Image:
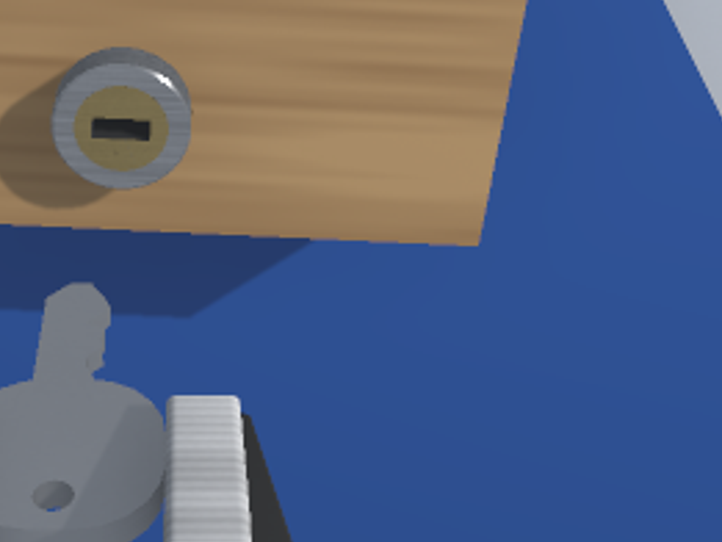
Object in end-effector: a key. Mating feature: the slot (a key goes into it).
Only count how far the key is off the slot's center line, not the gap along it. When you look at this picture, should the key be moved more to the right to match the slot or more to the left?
right
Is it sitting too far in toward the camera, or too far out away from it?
Too far out away from it
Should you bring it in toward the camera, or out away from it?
In toward the camera
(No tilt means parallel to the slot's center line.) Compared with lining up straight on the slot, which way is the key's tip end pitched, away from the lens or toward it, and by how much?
Toward the lens, 2°
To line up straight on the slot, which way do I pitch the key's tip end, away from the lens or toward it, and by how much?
Away from the lens, 2°
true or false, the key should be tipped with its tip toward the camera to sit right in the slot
false
